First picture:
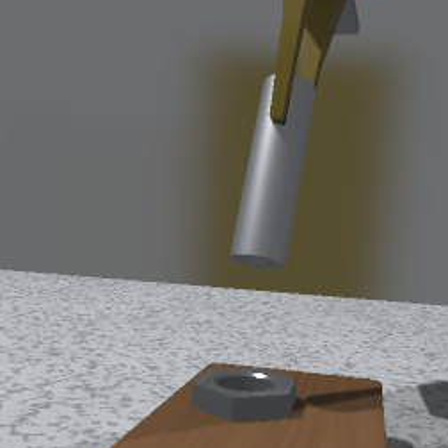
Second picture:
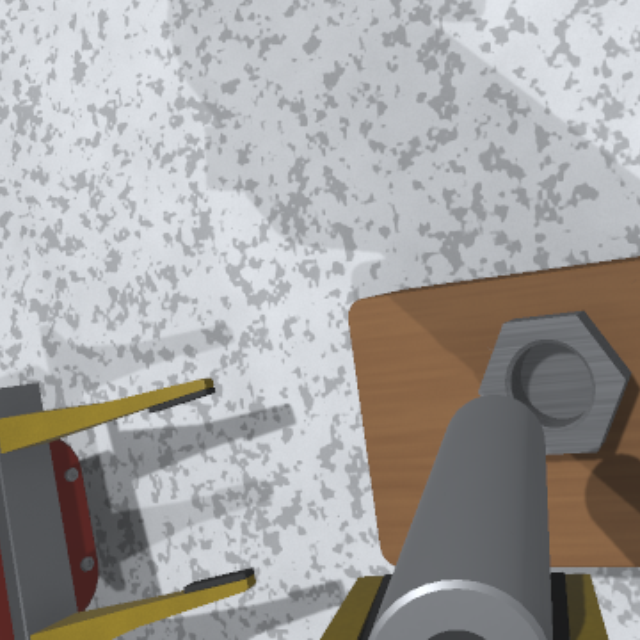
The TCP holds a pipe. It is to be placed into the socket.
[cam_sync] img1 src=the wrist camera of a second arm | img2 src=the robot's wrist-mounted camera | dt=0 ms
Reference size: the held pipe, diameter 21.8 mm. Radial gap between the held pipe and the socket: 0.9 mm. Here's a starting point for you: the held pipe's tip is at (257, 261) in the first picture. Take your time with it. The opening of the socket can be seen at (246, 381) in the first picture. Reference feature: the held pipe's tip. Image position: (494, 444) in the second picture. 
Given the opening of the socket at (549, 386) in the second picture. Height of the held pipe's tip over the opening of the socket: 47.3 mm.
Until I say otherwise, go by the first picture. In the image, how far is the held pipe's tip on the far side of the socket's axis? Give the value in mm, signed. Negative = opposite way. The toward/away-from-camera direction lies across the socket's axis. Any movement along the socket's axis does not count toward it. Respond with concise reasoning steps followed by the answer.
The first picture: tip at (257, 261), socket at (246, 381)
The second picture: tip at (494, 444), socket at (549, 386)
Let g be the gap along the axis, d the offset away from the first picture's camera, and s the offset to the right in the first picture
s ≈ 2.0 mm
In the first picture it looks 45.6 mm out along the axis: 0.96 g + 0.28 d = 45.6
In the second picture it looks 16.9 mm out along the axis: 0.36 g - 0.87 d + 0.33 s = 16.9
Solving: g = 47.2 mm, d = 0.9 mm
Final answer: 0.9
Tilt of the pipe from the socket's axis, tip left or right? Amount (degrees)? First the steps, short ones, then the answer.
Tip at (257, 261)
50 mm back along its center line: (279, 142)
If it were straight, that would be at (264, 130)
The difference has a component of 16.4 px right
At about 2.54 px/mm, that's 16.4 / 2.54 = 6.5 mm
Its back end leans asin(6.5 / 50) = 7° that way, so its tip points left
Final answer: 7° left
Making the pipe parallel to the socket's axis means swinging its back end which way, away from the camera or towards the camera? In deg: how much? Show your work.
If it were straight, the pipe would be seen about 86° from end-on
It's seen about 102° from end-on
Its back end leans 102 - 86 = 16° away from the camera, so its tip points towards the camera
Final answer: 16° towards
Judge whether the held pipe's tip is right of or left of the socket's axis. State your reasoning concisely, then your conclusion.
Tip at (257, 261), socket at (246, 381)
Gap along the axis ≈ 47.3 mm
Pushed straight in, it lands at (251, 380)
Its miss has a component of 5.0 px right
Scale that way ≈ 2.52 px/mm
Offset = 5.0 / 2.52 = 2.0 mm
Final answer: right
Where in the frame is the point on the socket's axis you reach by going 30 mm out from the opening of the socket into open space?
(249, 305)
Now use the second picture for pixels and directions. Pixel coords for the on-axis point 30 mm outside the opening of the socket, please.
(514, 415)
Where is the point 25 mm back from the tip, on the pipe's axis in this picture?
(487, 493)
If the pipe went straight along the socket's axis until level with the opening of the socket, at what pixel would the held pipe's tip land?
(554, 392)
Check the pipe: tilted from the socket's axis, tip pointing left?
yes
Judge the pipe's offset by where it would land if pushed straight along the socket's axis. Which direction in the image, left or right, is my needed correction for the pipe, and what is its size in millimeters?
Left, 1.6 mm
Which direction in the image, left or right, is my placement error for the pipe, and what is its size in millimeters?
Right, 1.6 mm
